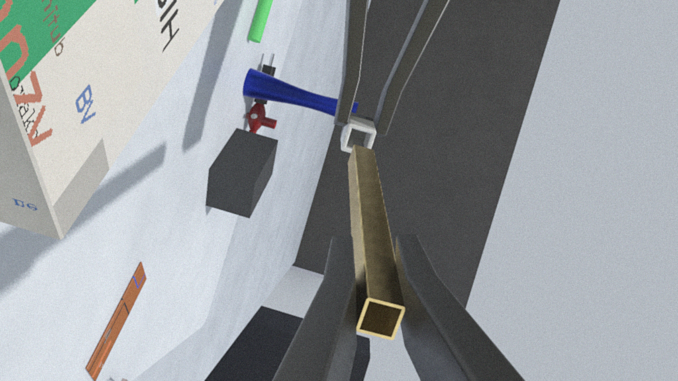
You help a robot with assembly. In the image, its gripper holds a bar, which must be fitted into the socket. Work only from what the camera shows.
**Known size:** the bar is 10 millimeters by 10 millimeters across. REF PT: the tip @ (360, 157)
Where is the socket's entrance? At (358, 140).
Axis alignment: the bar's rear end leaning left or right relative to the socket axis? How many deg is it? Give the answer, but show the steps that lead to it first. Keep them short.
Tip at (360, 157)
50 mm back along its center line: (365, 194)
If it were straight, that would be at (366, 193)
The difference has a component of 0.9 px left
At about 2.59 px/mm, that's 0.9 / 2.59 = 0.3 mm
Its rear end leans asin(0.3 / 50) = 0° that way
Answer: 0°
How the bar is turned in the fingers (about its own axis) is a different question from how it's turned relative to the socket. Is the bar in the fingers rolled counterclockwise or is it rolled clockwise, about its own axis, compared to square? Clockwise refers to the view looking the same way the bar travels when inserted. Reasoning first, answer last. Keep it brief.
Across its tip, its midline runs from (350, 154) to (371, 159)
Square in the fingers, that would run from (350, 157) to (371, 156)
So it's rolled about 18° clockwise
Answer: clockwise
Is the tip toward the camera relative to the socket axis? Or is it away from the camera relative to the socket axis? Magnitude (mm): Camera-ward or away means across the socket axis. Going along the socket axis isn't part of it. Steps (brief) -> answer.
Tip at (360, 157), socket at (358, 140)
Gap along the axis ≈ 29.2 mm
Pushed straight in, it lands at (358, 140)
Its miss has a component of 0.1 px toward the camera
Scale that way ≈ 1.89 px/mm
Offset = 0.1 / 1.89 = 0.1 mm
Answer: 0.1 mm toward
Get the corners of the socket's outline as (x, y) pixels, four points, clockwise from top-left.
(351, 128), (371, 134), (365, 153), (345, 147)
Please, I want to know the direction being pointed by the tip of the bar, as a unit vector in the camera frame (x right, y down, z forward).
[0.00, -0.34, 0.94]
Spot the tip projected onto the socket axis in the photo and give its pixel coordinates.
(360, 157)
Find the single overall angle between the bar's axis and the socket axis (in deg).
0
